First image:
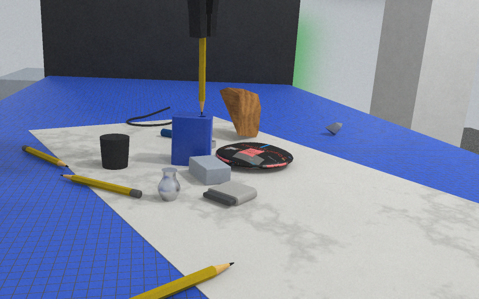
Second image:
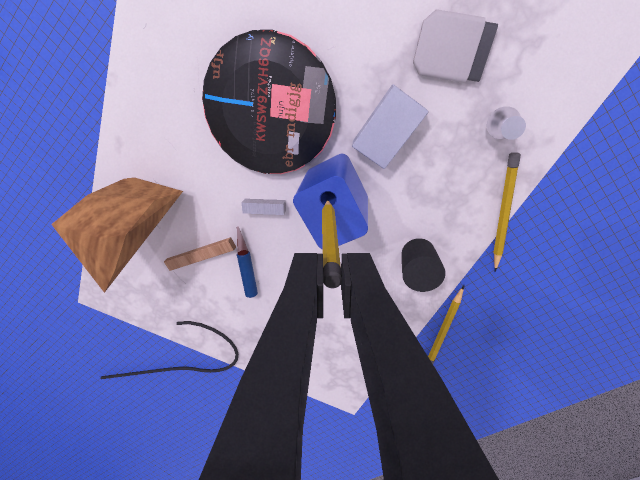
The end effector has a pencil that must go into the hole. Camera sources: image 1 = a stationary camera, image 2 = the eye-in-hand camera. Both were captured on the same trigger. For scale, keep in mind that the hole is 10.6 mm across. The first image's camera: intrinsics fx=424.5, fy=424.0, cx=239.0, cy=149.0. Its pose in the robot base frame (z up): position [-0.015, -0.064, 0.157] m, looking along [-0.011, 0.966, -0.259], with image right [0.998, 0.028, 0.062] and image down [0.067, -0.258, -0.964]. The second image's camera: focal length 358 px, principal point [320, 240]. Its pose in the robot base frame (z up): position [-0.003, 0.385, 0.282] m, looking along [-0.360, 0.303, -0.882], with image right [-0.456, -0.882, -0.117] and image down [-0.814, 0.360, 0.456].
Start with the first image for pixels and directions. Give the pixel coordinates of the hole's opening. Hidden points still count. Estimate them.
[201, 116]

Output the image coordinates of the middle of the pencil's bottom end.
[201, 115]

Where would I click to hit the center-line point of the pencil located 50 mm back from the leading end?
[202, 74]

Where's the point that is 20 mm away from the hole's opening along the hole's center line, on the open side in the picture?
[202, 99]

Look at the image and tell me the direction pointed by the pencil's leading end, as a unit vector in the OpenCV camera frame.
[-0.05, 0.92, 0.38]

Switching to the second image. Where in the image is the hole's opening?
[328, 199]

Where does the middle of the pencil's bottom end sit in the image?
[327, 200]

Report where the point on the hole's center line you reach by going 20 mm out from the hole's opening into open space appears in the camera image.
[325, 210]

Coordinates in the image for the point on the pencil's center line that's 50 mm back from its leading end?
[329, 230]

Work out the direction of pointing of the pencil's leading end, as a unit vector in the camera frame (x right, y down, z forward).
[0.00, -0.42, 0.91]

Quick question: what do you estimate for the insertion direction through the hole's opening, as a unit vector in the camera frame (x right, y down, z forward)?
[0.12, -0.46, 0.88]

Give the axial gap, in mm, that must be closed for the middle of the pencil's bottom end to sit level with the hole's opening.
1.2 mm

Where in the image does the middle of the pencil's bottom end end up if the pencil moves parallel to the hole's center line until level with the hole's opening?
[327, 199]

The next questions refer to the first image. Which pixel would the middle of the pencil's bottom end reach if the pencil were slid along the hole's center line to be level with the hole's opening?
[201, 116]

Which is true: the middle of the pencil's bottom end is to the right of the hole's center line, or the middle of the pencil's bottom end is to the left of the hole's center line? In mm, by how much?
Left, 0.1 mm

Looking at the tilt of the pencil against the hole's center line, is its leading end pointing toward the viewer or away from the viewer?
Away

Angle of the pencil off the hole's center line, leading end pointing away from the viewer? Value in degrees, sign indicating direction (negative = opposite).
+7

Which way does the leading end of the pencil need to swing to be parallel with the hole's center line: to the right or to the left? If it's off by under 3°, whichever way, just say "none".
none
